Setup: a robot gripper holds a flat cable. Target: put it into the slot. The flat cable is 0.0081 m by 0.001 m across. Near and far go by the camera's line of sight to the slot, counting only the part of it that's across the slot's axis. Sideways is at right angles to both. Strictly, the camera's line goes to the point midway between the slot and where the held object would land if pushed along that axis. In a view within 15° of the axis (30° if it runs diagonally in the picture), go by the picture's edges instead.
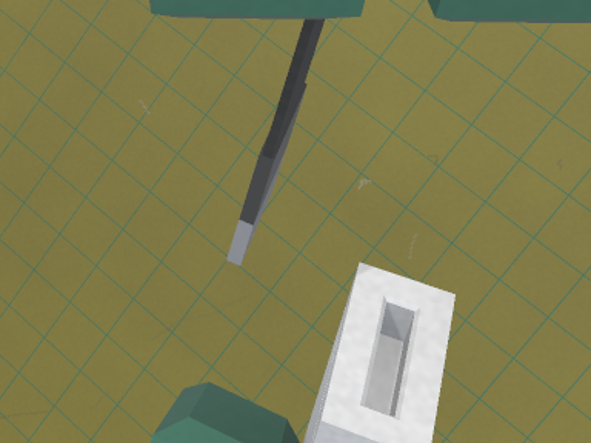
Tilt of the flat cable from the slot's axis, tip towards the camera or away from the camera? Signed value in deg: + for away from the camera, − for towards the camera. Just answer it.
-3
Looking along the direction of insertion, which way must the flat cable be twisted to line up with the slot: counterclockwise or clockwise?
counterclockwise
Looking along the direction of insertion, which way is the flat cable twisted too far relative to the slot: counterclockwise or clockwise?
clockwise
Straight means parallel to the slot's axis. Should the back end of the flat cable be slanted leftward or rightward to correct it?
It should be slanted leftward.
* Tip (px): (250, 222)
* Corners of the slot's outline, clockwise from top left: (387, 299), (415, 308), (395, 414), (365, 403)
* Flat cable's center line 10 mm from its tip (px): (284, 117)
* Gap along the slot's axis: 8 mm
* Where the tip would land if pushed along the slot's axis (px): (234, 296)
